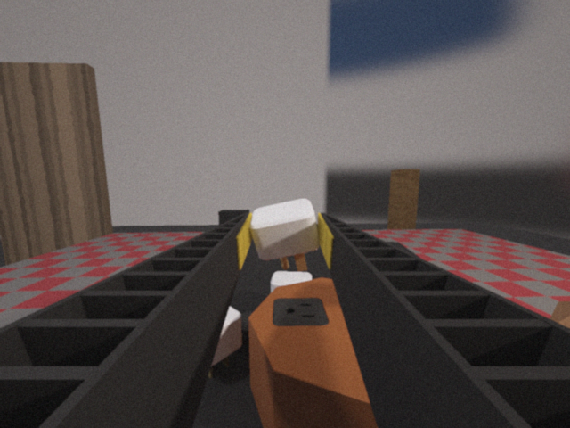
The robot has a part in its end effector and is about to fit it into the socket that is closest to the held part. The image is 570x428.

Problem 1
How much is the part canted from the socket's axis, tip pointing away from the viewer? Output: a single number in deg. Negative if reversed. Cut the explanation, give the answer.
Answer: 17
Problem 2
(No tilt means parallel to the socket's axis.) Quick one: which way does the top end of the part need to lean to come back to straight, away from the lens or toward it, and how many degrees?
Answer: Away from the lens, 17°
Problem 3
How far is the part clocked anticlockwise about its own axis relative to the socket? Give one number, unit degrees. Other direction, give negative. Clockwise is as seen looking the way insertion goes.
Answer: -1
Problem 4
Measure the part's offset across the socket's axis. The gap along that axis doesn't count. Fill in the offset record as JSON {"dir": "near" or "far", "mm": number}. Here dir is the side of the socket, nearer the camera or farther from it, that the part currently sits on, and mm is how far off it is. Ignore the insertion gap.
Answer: {"dir": "far", "mm": 9.8}
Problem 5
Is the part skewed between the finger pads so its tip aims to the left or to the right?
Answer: Right
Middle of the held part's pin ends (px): (294, 266)
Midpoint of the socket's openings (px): (299, 310)
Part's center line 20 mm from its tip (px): (288, 241)
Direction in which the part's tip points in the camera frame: [0.21, 0.89, 0.40]
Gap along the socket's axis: 26.0 mm
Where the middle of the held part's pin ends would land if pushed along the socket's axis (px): (294, 302)
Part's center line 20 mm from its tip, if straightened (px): (294, 237)
